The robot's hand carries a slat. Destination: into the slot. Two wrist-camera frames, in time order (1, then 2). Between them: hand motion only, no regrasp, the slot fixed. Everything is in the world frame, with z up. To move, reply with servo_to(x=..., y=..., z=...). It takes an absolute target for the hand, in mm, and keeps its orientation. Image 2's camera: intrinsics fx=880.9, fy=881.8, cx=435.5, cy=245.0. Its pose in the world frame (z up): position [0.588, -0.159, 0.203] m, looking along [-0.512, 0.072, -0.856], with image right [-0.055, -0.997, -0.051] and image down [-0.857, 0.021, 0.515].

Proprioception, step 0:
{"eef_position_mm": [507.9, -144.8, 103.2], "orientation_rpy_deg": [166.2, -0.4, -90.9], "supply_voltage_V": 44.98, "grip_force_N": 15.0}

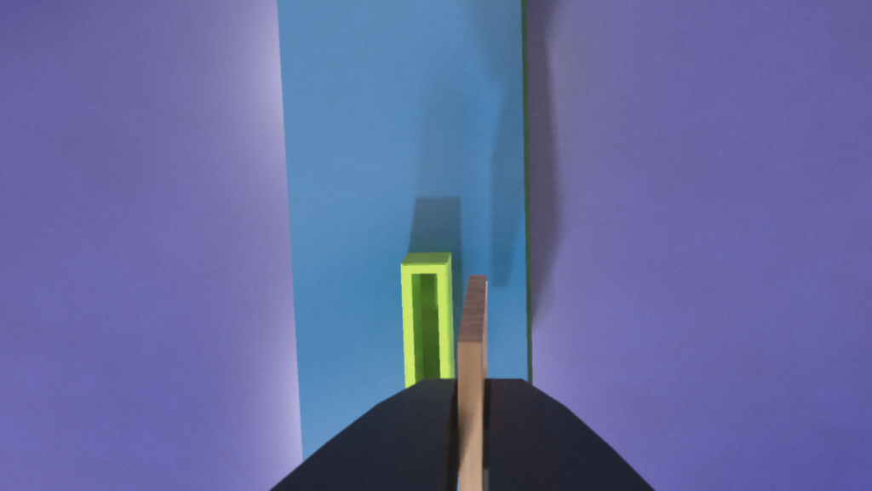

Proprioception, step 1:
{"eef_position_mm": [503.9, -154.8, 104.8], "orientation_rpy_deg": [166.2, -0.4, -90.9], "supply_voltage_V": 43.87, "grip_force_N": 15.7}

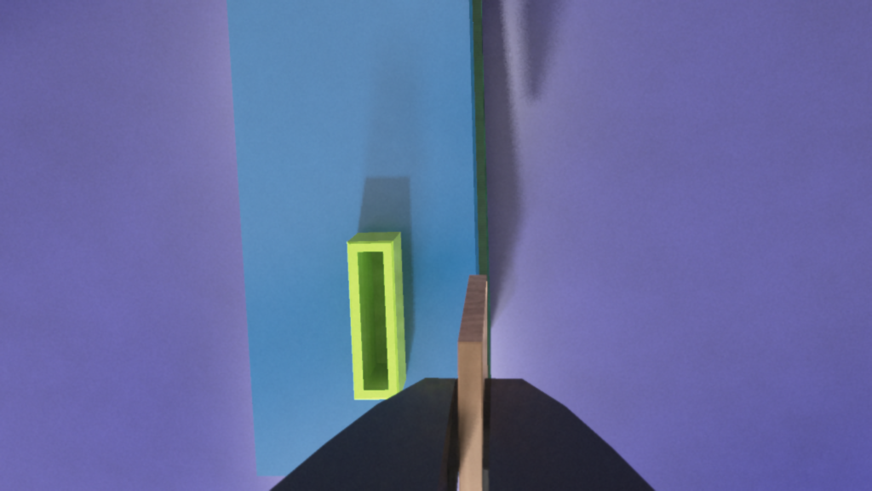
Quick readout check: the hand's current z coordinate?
104.8 mm

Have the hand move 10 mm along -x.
servo_to(x=493.9, y=-154.8, z=104.8)

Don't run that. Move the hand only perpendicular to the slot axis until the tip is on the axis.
servo_to(x=506.2, y=-134.7, z=103.9)
